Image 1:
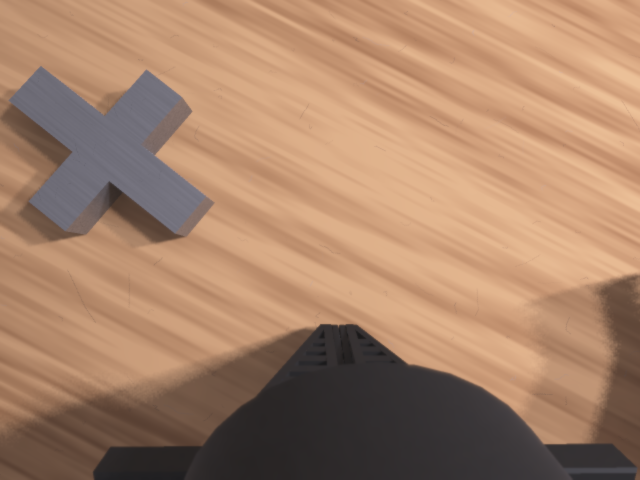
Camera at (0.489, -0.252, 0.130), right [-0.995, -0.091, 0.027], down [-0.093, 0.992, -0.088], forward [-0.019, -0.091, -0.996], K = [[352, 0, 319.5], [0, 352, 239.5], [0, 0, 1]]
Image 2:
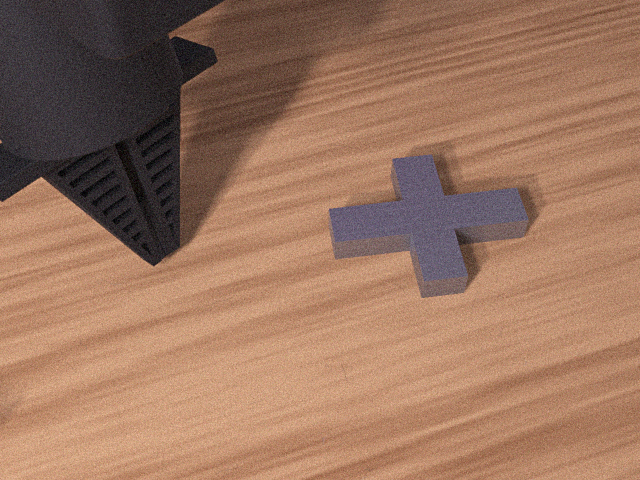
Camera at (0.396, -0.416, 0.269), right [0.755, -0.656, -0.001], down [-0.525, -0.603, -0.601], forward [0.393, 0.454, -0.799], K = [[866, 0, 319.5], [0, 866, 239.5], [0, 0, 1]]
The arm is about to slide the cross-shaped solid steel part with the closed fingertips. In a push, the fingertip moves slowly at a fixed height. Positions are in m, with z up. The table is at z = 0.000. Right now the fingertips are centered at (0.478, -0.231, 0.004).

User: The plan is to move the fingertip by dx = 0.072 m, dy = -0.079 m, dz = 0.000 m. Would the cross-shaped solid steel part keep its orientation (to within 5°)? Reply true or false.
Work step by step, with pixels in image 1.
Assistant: The push goes from (338, 333) to (162, 96).
In image 1, it goes mostly up.
The center of mass is at (115, 153).
The push's line passes right of the center of mass.
Pushing up, right of the center of mass, turns it counterclockwise.
Answer: false
